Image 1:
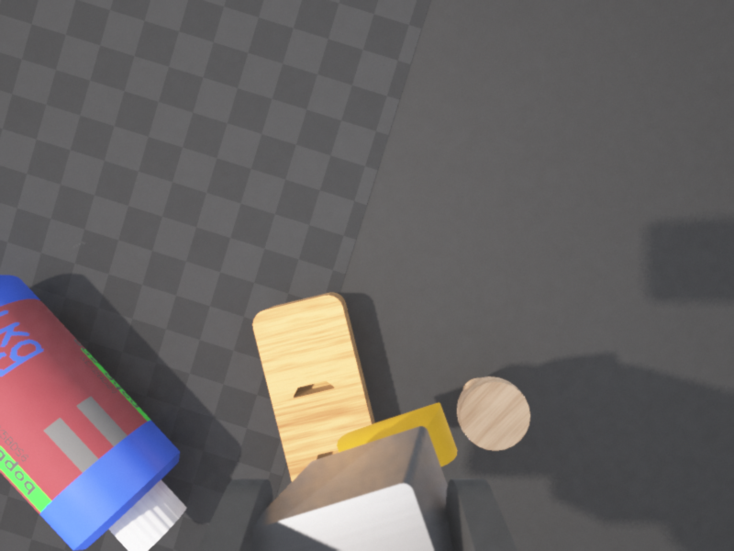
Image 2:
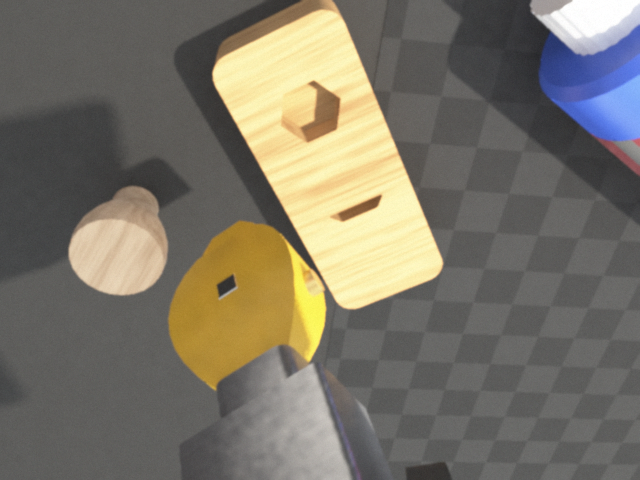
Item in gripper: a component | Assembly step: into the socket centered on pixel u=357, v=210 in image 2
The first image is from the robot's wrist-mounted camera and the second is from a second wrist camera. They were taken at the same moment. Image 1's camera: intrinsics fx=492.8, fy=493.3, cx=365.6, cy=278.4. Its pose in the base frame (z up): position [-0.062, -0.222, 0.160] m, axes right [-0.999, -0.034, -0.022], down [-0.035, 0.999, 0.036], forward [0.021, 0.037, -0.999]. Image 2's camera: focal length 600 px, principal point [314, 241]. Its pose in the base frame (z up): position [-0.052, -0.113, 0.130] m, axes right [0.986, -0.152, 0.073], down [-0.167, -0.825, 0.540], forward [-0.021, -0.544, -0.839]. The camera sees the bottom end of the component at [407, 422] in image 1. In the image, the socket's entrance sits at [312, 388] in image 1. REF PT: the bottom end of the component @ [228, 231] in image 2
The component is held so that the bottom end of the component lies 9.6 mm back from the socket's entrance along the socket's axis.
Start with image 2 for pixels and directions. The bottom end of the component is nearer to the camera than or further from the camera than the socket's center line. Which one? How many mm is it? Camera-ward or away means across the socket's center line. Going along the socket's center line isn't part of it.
nearer, 3.3 mm

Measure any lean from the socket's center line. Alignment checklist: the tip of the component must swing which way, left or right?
right

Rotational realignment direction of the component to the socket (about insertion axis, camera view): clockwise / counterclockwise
clockwise

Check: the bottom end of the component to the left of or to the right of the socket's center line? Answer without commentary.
left

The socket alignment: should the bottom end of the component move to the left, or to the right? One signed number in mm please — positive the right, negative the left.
28.4

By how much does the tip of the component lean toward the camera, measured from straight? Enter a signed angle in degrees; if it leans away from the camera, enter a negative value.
4°

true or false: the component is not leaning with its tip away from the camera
true
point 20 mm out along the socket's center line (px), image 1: [302, 408]
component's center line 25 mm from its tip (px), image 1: [396, 446]
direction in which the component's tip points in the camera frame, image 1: [0.18, 0.06, 0.98]
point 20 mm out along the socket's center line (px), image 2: [371, 260]
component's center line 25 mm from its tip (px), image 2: [247, 311]
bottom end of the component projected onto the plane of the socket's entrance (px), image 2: [230, 209]
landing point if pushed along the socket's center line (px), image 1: [405, 411]
